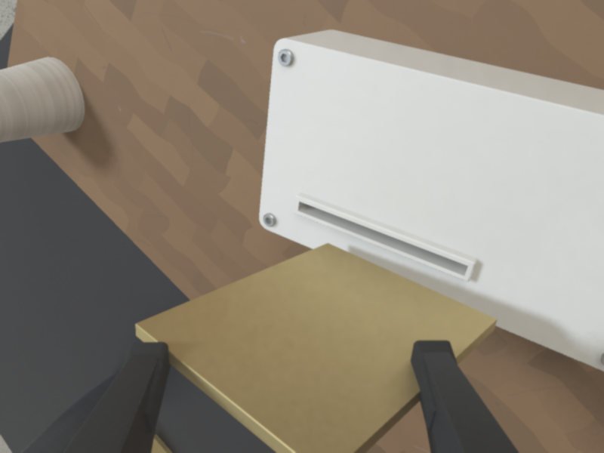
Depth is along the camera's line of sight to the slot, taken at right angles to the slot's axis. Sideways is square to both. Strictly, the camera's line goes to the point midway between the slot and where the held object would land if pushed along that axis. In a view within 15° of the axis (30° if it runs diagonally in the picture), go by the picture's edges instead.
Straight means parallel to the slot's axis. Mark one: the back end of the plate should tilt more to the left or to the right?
right
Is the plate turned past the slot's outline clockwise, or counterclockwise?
counterclockwise
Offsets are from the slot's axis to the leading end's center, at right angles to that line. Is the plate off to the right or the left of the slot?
It's off to the right.
